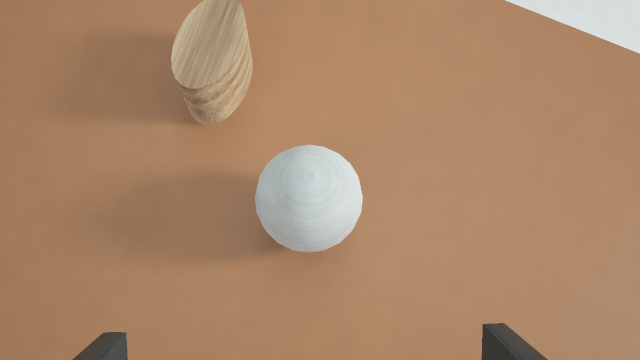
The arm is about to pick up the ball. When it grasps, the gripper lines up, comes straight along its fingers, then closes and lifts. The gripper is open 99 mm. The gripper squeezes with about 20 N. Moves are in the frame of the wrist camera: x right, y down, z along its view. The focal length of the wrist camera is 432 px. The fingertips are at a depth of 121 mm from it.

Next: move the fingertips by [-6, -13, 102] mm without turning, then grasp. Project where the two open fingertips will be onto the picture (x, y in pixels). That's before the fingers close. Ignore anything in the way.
[204, 249] and [396, 246]

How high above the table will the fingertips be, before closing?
22 mm

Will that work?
No

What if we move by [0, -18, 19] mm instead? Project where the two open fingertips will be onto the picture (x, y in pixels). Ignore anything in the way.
[152, 274] and [459, 269]
